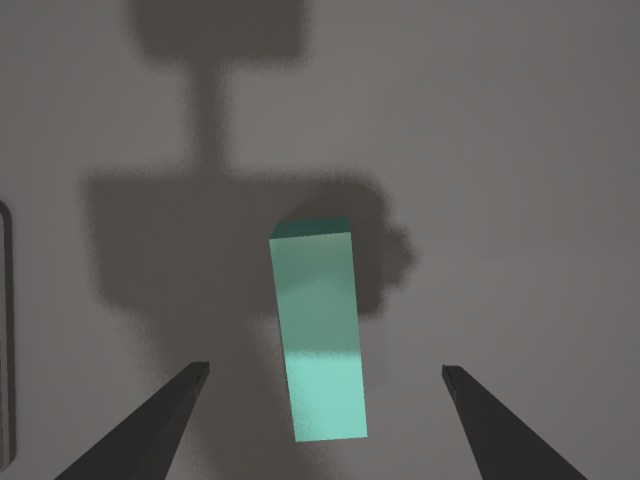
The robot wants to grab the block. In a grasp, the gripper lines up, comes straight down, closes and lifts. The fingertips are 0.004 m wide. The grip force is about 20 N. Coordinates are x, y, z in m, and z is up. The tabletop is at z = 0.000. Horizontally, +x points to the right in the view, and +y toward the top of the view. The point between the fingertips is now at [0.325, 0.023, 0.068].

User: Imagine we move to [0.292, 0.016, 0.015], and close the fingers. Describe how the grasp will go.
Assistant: A finger hits the block on the way in.

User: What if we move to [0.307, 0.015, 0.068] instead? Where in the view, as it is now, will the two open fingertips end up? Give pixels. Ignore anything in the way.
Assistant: [159, 386] and [387, 390]

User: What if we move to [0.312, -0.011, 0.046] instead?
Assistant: [197, 412] and [390, 416]

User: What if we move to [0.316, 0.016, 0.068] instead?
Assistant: [183, 384] and [412, 388]

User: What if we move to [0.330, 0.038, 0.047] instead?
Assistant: [233, 300] and [443, 303]

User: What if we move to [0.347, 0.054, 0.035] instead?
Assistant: [280, 253] and [481, 255]

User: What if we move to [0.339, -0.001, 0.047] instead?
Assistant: [261, 392] and [458, 395]

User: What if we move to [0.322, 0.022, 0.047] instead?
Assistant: [215, 340] and [419, 343]
